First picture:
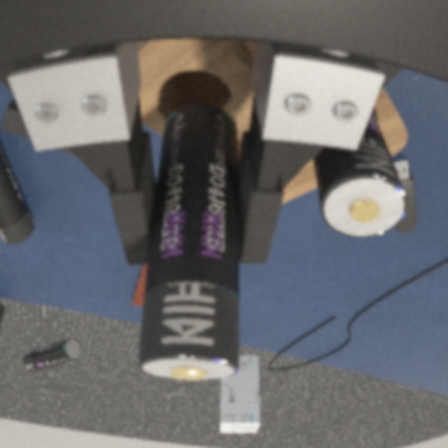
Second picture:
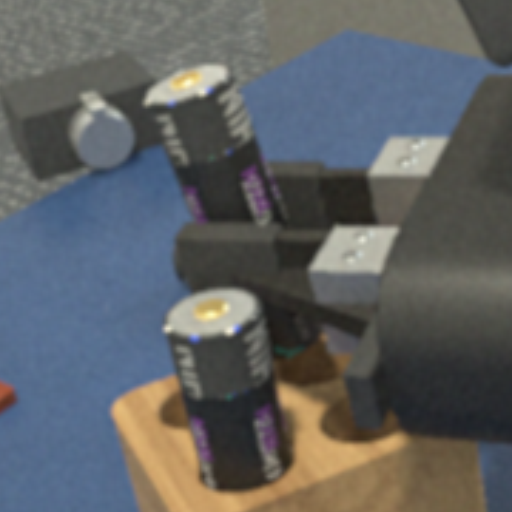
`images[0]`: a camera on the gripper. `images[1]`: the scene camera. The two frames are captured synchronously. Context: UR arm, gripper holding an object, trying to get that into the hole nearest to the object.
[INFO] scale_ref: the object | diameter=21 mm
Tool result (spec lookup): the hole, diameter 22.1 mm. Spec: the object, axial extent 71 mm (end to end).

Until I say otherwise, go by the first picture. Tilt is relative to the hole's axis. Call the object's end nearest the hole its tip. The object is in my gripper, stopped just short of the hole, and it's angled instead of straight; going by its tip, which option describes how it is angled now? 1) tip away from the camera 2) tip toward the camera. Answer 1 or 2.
2
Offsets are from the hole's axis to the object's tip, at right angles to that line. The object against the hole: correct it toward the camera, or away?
toward the camera
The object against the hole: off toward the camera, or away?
away
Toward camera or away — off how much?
4.9 mm away from the camera.
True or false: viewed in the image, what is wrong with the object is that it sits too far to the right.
True
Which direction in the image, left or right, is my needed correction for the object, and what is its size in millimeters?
Left, 3.2 mm
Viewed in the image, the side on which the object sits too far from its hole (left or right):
Right
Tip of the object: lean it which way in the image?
Right
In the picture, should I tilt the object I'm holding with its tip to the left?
No
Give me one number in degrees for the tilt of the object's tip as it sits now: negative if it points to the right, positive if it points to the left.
+4°
